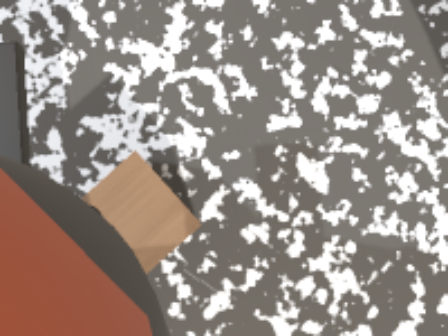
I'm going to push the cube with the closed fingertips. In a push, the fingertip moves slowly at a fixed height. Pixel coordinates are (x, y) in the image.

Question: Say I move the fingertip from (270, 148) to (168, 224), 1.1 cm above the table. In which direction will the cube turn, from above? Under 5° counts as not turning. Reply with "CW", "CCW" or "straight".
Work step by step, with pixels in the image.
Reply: In the image, it goes mostly left.
The center of mass is at (134, 219).
The push's line passes below the center of mass.
Pushing left, below the center of mass, turns it clockwise.
Answer: CW
